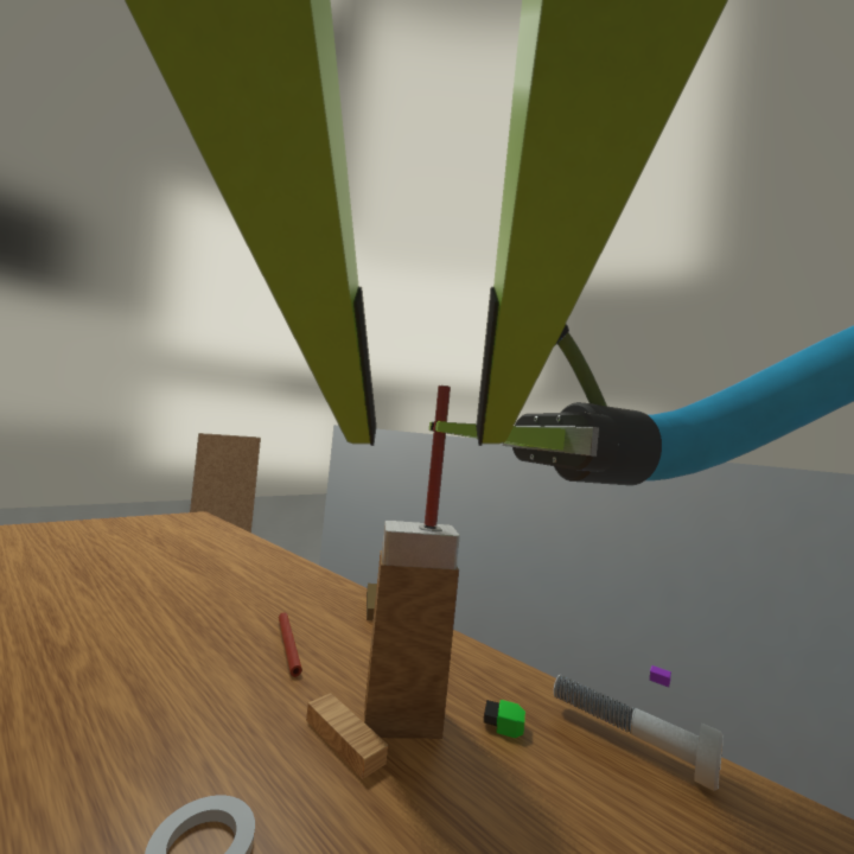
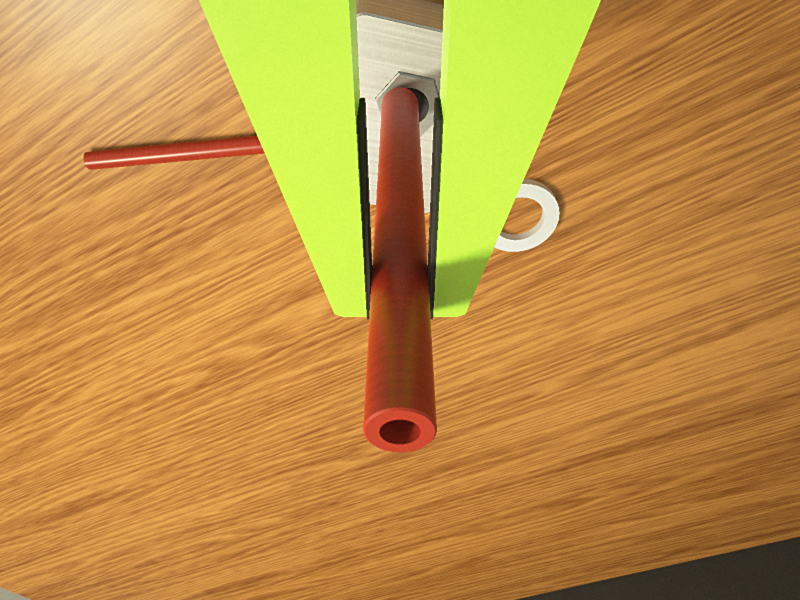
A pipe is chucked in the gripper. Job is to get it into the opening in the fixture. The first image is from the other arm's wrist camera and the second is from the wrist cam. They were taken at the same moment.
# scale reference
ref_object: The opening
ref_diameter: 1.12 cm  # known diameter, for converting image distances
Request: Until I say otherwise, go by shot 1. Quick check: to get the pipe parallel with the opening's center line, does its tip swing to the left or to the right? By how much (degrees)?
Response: 0°

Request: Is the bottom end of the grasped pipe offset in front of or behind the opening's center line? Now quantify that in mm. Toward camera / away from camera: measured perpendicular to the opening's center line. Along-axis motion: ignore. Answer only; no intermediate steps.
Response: behind, 3.1 mm

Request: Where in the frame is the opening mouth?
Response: (430, 527)

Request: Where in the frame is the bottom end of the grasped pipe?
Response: (430, 524)

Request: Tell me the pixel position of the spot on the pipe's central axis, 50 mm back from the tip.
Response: (436, 463)

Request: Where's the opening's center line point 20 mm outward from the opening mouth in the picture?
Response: (432, 502)

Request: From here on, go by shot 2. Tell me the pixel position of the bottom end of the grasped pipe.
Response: (399, 105)

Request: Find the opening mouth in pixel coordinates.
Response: (409, 106)

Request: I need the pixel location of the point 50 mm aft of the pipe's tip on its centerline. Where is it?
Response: (399, 196)

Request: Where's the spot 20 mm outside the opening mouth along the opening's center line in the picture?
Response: (410, 137)

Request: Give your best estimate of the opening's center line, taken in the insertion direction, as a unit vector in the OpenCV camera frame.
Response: [0.00, -0.66, 0.75]

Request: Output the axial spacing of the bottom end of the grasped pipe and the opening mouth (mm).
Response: 1.3 mm

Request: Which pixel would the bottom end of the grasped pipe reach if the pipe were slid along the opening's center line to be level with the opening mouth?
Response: (399, 103)

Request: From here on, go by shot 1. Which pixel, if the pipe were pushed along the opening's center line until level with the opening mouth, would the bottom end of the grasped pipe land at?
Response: (430, 526)

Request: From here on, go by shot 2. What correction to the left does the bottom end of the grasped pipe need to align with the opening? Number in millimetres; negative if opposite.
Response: -2.9

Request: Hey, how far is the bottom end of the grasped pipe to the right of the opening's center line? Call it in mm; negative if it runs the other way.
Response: -2.9
